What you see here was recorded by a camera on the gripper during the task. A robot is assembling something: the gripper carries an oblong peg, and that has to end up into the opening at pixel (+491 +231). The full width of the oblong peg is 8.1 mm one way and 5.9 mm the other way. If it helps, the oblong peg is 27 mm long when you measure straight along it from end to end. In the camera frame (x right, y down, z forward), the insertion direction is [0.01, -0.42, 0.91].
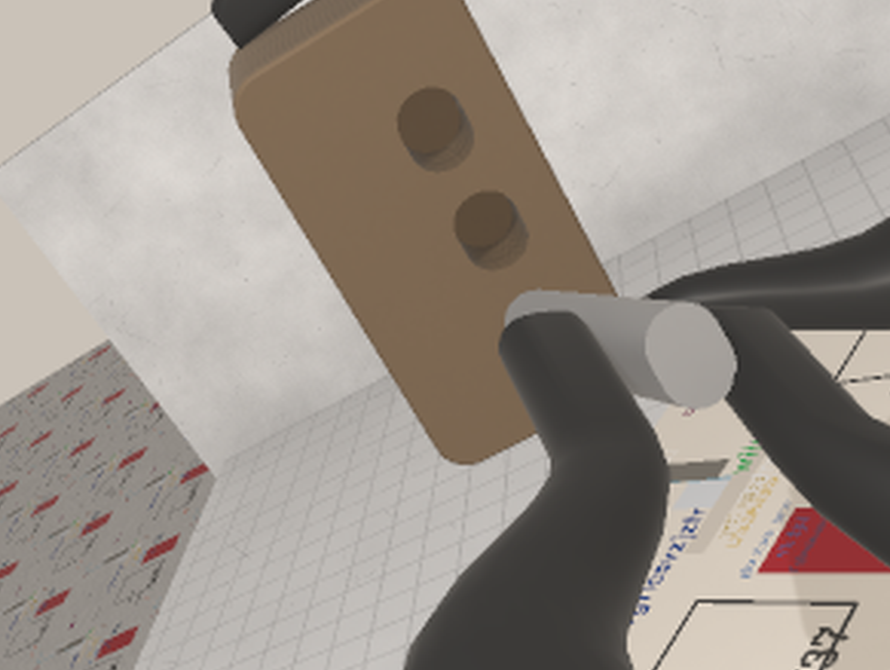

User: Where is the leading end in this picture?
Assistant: (541, 332)

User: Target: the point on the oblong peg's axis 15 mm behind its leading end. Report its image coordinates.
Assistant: (617, 344)

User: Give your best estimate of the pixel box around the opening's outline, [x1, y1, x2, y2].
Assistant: [453, 190, 528, 270]

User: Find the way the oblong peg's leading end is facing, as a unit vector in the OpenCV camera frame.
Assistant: [-0.13, -0.10, 0.99]

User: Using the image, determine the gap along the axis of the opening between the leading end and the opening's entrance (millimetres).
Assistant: 11.1

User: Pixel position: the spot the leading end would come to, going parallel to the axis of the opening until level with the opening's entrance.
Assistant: (514, 288)

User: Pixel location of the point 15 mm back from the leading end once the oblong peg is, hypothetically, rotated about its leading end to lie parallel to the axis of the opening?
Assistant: (586, 404)

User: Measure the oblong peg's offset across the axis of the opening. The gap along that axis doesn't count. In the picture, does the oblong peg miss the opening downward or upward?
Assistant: It misses downward in the picture.

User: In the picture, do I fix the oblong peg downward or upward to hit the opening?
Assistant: Fix it upward in the picture.

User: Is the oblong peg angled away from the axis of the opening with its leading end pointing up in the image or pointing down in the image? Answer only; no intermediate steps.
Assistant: down

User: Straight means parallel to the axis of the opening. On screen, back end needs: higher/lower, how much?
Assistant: Lower, 19°

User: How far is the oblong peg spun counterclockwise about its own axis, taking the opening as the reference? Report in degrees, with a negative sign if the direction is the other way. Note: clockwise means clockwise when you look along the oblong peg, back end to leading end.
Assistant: 0

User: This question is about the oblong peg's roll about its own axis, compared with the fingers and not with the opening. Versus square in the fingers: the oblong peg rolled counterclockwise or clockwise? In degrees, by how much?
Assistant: 31 deg counterclockwise
